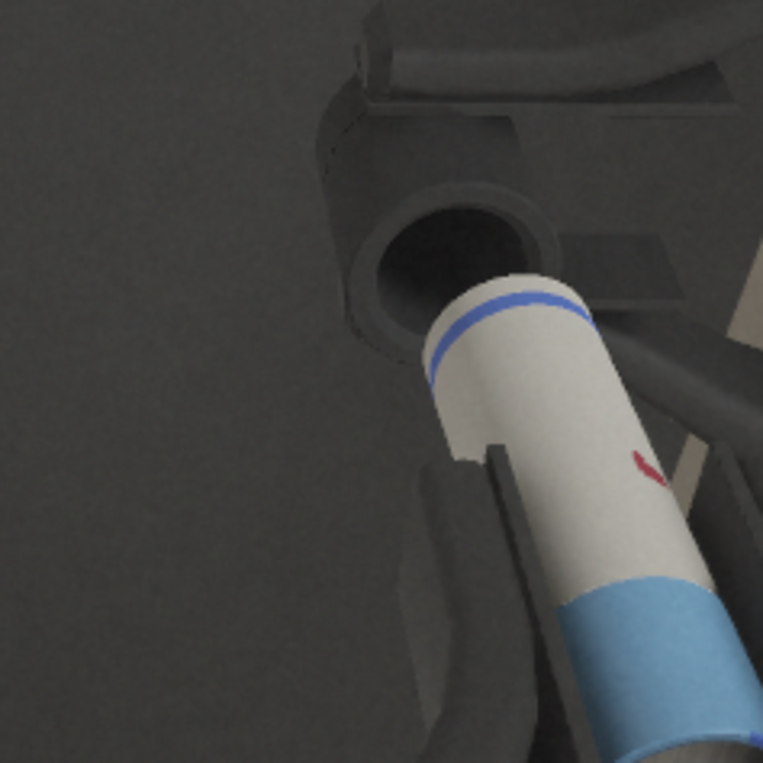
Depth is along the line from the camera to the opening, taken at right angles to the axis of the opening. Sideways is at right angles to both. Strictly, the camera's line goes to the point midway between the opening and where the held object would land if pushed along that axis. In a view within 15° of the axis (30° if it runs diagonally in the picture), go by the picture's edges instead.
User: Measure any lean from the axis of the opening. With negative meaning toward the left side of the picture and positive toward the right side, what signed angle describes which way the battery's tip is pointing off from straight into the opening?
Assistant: -2°
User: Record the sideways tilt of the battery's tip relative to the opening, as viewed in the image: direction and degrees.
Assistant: Left, 2°
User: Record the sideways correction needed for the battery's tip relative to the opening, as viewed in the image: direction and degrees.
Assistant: Right, 2°
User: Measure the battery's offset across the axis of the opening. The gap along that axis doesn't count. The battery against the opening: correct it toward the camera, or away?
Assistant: away
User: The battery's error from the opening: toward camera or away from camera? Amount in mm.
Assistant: Toward camera, 6.7 mm.
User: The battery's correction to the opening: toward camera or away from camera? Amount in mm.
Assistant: Away from camera, 6.7 mm.
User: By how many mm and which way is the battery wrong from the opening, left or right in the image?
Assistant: 2.8 mm right
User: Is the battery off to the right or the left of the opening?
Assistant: It's off to the right.
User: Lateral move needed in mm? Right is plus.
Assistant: -2.8 mm
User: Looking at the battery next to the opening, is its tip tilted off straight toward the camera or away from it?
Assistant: Its tip is tilted off toward the camera.
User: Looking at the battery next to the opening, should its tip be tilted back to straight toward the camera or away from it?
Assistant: Its tip should be tilted back away from the camera.
